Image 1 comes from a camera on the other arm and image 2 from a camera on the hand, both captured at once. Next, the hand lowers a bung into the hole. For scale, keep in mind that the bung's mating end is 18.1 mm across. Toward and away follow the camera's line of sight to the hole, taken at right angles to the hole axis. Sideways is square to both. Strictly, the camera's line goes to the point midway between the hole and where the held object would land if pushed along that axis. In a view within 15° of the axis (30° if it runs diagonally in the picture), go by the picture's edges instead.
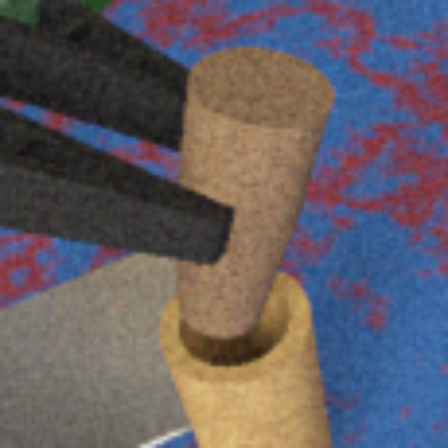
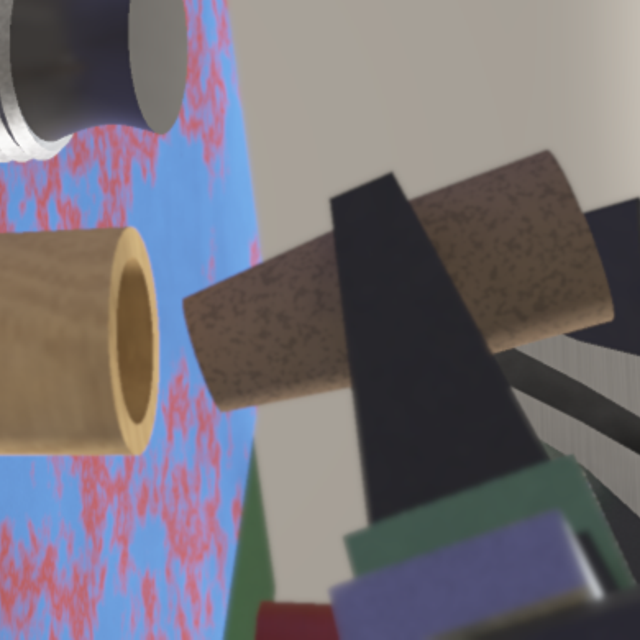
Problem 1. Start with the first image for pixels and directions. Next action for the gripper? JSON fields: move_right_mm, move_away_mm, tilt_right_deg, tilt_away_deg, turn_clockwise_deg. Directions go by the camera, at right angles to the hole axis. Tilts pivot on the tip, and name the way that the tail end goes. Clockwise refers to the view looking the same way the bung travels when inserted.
{"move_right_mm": 1.5, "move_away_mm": 2.2, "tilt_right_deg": -17, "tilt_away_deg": 0, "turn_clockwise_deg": 0}
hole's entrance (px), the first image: (234, 321)
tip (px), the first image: (220, 305)
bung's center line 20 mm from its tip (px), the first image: (237, 210)
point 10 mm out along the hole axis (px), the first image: (223, 281)
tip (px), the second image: (202, 355)
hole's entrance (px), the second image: (135, 340)
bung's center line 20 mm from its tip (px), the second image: (376, 299)
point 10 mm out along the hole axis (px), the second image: (224, 338)
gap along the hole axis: 7.2 mm
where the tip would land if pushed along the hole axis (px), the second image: (140, 356)
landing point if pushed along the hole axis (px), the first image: (228, 333)
